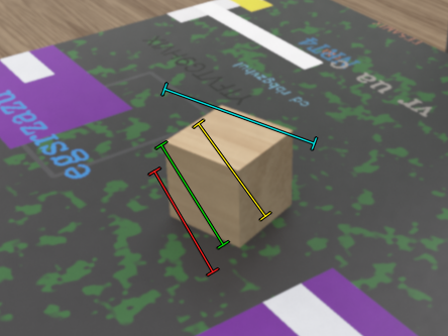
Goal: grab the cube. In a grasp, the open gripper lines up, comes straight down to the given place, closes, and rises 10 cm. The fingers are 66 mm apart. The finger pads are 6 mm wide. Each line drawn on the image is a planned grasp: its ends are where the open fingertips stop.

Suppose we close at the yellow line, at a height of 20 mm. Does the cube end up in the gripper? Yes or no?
Yes
